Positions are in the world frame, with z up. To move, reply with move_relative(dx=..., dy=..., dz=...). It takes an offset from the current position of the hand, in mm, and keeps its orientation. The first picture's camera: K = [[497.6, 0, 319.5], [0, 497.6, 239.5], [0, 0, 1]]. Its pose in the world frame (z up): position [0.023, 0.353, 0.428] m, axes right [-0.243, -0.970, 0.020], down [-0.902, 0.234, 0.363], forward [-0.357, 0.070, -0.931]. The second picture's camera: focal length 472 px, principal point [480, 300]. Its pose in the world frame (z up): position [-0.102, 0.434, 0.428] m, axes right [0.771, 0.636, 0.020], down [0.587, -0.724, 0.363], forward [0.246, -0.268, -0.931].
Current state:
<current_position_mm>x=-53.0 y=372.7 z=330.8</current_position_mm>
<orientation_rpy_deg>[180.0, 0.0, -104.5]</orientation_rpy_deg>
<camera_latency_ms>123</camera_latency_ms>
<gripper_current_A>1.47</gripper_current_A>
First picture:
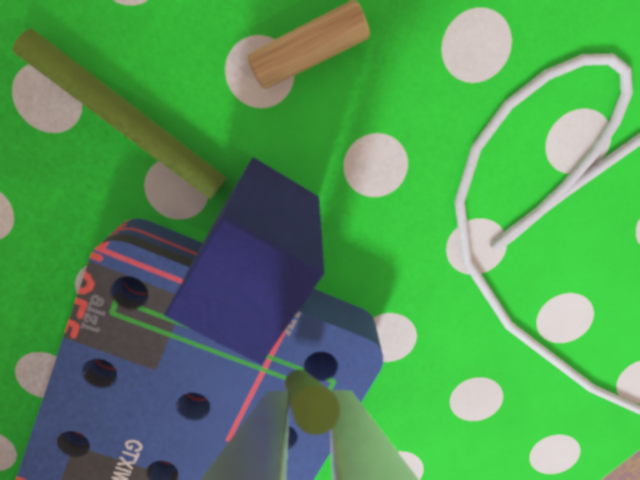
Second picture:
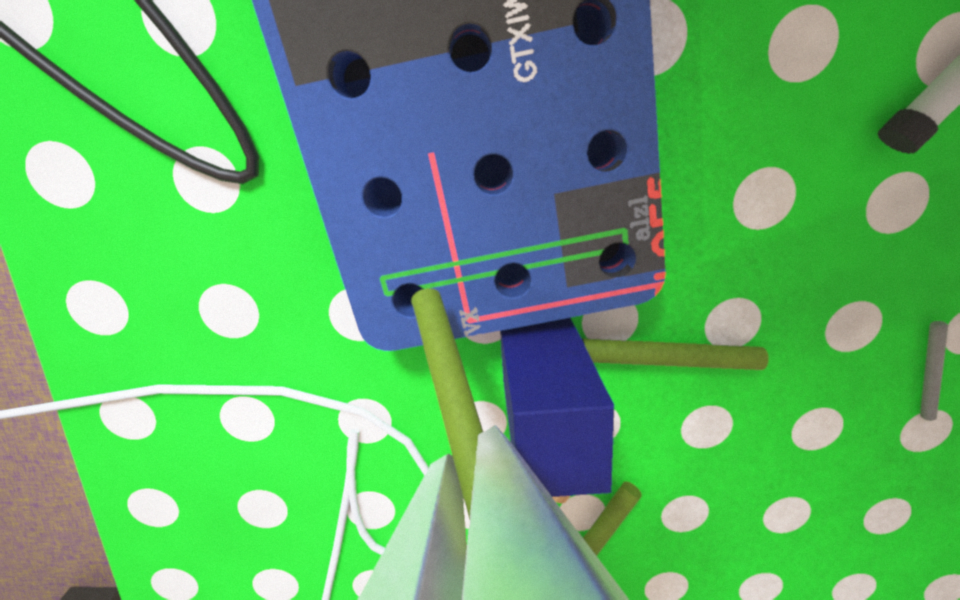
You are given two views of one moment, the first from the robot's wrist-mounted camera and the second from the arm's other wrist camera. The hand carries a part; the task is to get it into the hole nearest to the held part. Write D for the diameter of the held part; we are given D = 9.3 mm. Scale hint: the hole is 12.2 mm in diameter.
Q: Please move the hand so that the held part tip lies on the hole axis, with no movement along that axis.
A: move_relative(dx=-2.0, dy=-7.6, dz=0.0)
